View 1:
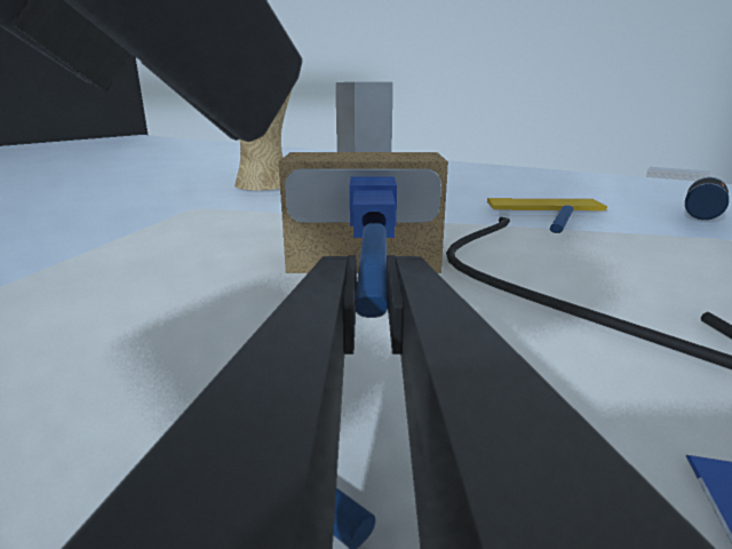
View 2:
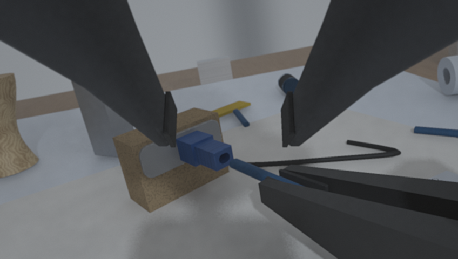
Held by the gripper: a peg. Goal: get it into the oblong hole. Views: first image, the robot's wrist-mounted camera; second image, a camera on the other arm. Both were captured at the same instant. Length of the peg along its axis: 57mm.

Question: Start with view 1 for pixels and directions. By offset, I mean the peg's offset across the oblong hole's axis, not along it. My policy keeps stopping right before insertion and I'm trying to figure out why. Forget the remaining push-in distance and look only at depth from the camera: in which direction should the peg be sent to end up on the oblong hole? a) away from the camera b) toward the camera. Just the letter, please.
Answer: b
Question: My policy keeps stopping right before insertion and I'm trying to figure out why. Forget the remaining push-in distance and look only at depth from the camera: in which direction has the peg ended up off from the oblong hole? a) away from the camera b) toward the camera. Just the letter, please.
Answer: a
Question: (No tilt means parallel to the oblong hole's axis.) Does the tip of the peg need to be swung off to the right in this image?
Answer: No.
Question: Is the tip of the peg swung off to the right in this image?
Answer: Yes.
